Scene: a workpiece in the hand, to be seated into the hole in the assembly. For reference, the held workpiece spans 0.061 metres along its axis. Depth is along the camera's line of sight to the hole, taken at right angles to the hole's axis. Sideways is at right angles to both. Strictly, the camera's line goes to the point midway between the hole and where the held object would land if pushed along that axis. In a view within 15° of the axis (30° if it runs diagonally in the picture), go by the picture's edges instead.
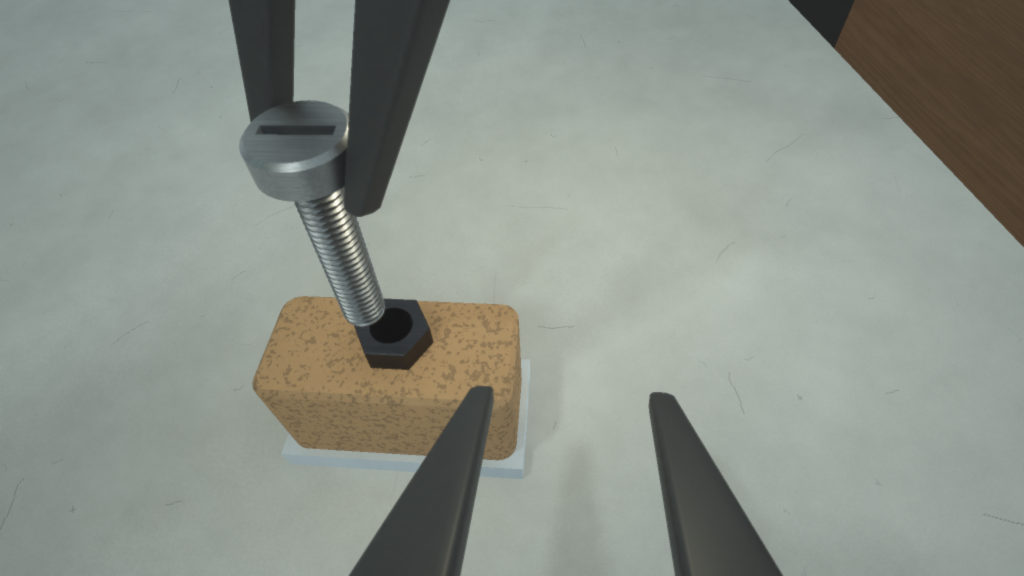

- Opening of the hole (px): [391, 325]
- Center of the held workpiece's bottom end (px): [364, 310]
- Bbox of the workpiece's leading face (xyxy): [344, 294, 385, 326]
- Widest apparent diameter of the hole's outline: 44 px
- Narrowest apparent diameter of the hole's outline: 34 px
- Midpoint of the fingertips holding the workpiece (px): [316, 186]
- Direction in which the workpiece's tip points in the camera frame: [0.02, 0.61, 0.79]
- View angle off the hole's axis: 37°
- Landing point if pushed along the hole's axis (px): [376, 339]
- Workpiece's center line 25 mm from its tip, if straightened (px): [340, 251]
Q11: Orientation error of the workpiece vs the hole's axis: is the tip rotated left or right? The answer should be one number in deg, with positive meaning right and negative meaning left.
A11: -1
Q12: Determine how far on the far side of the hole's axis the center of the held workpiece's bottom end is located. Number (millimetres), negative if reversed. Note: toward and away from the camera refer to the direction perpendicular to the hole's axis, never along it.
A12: -3.0
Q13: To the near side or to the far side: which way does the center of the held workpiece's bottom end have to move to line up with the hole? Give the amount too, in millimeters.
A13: 3.0 mm to the far side
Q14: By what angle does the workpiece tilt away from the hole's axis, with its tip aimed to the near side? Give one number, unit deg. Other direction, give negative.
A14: -1
